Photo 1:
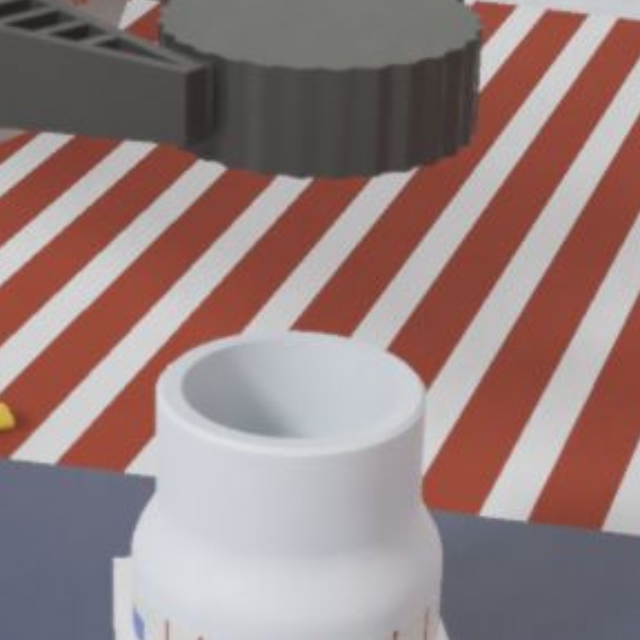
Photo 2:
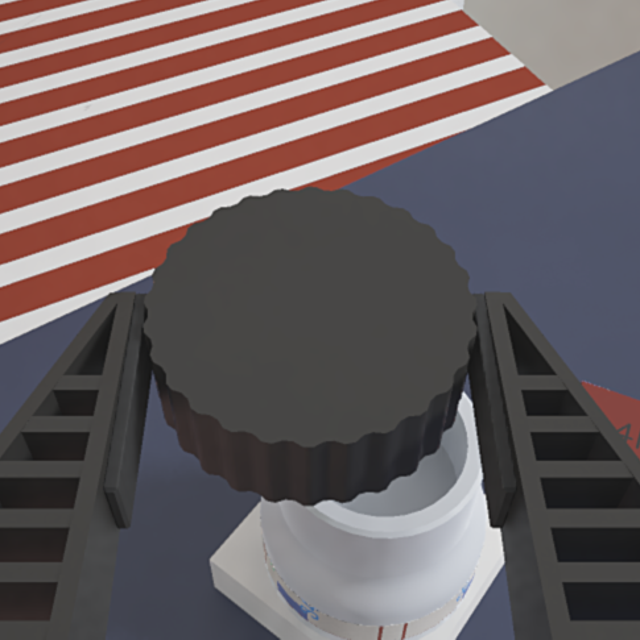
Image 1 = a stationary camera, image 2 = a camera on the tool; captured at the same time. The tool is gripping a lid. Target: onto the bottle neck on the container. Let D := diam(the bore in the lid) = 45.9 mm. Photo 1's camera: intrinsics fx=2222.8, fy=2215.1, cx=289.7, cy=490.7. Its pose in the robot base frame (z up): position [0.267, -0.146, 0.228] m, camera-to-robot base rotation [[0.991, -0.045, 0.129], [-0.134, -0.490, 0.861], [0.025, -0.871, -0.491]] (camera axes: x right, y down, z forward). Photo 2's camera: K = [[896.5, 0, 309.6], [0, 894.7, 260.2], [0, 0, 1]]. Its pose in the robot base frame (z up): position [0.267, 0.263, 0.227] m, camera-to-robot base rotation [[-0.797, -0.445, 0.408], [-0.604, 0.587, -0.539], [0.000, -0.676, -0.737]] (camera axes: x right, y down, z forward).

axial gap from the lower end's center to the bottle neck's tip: 39 mm
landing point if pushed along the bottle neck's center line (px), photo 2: [310, 480]
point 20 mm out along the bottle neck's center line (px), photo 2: [386, 381]

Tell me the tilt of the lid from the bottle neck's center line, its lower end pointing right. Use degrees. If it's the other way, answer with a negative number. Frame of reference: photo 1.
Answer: 0
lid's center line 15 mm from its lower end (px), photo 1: [319, 32]
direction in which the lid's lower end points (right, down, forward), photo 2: [0.00, 0.67, 0.74]
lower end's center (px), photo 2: [310, 365]
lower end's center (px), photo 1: [317, 122]
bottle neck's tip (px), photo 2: [380, 436]
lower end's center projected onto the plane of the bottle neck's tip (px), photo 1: [310, 340]

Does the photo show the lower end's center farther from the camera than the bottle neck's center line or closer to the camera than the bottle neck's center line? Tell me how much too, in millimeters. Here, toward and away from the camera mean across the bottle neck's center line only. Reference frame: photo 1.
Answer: farther, 18 mm

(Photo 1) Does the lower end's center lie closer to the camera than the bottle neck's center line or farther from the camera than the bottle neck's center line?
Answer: farther
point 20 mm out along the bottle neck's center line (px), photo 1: [294, 274]
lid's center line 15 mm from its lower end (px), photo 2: [310, 310]
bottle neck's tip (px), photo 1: [291, 386]

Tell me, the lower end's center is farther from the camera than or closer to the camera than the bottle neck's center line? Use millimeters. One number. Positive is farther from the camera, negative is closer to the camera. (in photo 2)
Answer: -11
